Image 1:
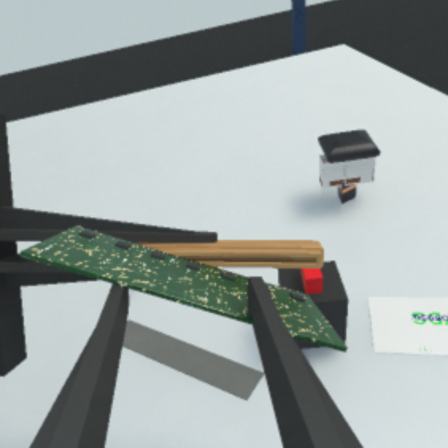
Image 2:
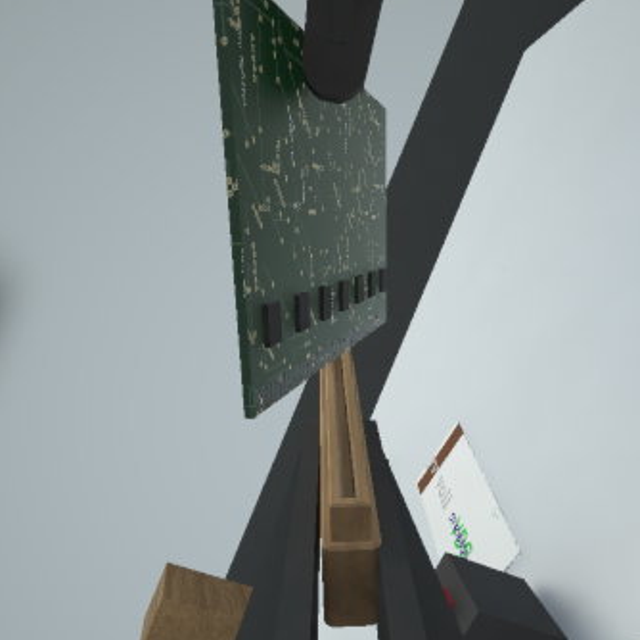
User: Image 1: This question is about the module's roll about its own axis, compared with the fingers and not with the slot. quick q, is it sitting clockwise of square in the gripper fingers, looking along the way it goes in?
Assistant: yes
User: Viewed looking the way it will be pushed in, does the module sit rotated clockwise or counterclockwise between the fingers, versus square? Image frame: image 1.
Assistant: clockwise
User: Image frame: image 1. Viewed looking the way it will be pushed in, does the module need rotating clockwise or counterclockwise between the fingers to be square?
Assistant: counterclockwise
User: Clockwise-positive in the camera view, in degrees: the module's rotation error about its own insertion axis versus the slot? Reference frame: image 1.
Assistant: 18°
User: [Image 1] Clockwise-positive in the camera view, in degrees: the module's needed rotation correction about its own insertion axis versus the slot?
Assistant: -18°
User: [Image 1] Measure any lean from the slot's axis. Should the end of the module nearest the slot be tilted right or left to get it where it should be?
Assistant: right
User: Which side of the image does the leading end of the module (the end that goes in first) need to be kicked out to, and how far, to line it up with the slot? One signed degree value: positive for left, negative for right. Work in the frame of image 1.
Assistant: -8°
